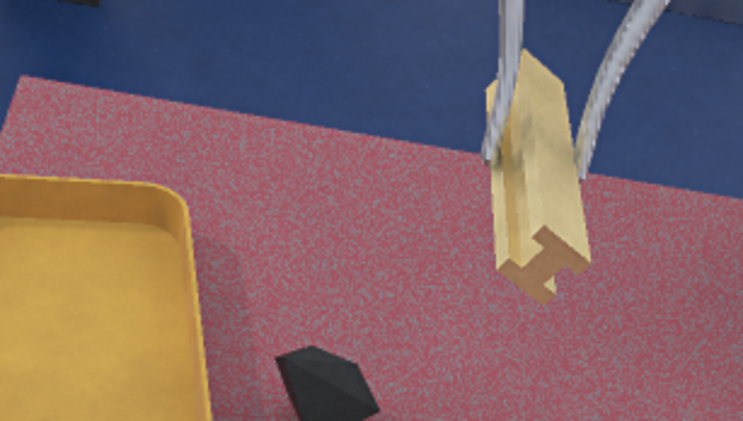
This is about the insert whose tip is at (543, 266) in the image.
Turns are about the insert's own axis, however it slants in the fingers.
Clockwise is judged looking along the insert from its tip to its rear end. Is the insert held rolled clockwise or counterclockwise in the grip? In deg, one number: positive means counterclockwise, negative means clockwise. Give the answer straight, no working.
-28

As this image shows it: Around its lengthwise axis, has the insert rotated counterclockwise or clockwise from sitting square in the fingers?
Clockwise

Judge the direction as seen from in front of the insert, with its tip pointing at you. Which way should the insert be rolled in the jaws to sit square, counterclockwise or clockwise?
Counterclockwise

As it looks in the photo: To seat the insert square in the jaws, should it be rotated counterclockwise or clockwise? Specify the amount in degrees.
28° counterclockwise
